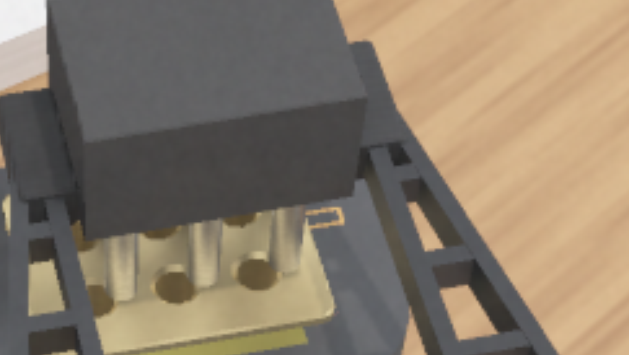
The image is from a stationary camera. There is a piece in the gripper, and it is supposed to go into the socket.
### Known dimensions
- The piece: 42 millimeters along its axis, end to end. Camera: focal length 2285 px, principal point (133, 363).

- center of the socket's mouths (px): (166, 252)
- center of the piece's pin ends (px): (193, 240)
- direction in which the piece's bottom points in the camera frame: [-0.01, 0.55, 0.83]
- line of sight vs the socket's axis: 38°
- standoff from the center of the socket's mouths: 1.5 mm
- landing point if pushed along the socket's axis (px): (192, 247)
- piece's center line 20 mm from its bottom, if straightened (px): (199, 150)

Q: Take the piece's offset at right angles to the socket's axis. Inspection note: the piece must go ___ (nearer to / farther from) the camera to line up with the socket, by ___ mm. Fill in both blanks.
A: Nearer to, 1.3 mm

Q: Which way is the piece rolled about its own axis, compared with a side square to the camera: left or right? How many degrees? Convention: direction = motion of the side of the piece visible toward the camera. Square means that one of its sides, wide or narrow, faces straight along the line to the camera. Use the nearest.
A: right, 16°

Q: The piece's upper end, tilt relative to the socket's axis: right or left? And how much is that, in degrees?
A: 0°
